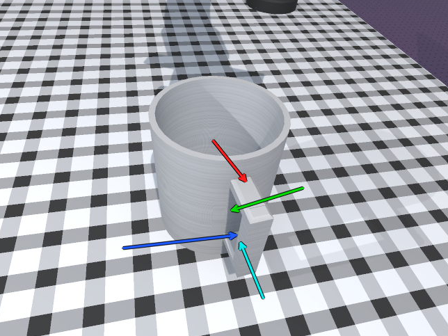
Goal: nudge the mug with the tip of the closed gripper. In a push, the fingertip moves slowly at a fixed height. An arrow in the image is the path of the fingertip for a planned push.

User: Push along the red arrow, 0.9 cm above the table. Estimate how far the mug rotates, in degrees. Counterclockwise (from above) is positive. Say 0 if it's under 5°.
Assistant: -20
